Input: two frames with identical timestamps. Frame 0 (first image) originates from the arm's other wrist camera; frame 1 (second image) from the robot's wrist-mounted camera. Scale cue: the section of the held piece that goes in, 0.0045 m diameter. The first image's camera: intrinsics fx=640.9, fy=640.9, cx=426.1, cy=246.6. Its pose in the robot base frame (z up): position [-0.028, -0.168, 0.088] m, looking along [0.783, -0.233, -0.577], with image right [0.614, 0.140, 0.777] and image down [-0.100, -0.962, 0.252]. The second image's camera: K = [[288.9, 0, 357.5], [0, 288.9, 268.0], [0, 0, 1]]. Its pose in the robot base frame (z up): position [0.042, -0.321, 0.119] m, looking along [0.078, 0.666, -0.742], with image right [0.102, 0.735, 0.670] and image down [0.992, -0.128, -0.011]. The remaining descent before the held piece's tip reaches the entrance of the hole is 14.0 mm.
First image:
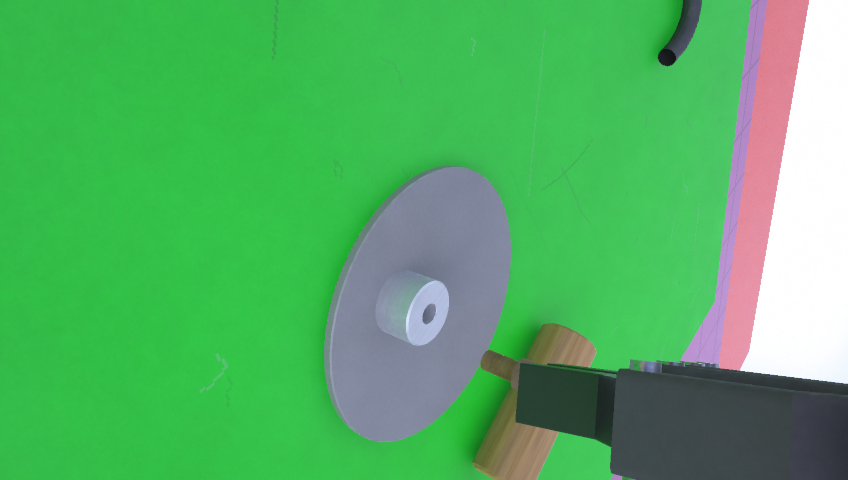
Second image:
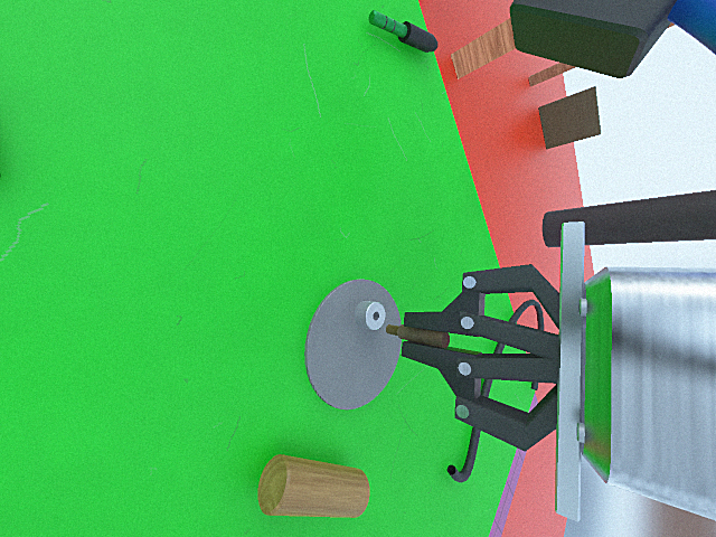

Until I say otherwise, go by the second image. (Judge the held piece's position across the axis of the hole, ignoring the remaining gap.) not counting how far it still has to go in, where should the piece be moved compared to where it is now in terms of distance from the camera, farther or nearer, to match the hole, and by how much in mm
farther, 4.7 mm

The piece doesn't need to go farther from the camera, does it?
Yes, it does.

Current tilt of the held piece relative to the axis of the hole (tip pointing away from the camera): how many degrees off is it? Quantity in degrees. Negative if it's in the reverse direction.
0.0

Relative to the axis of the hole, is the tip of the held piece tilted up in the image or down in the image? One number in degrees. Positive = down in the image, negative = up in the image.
0.0

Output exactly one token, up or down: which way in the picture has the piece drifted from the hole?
down

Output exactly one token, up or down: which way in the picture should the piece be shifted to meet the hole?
up

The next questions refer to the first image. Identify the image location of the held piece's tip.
(486, 359)

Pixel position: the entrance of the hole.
(429, 314)

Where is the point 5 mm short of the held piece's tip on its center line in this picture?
(506, 368)

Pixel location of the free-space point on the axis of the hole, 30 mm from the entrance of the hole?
(551, 363)

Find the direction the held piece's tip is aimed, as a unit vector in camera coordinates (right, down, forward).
[-0.78, -0.25, 0.58]

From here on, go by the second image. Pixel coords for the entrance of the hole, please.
(376, 316)

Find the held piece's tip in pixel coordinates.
(388, 329)

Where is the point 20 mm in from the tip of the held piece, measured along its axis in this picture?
(423, 335)

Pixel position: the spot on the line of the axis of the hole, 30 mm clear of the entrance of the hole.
(423, 323)

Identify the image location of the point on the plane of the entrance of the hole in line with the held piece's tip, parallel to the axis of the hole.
(368, 325)

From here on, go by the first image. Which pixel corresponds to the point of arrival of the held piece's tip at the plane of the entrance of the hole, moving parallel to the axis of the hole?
(434, 337)

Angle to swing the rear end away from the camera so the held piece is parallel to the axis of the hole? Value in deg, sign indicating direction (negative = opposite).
0.0
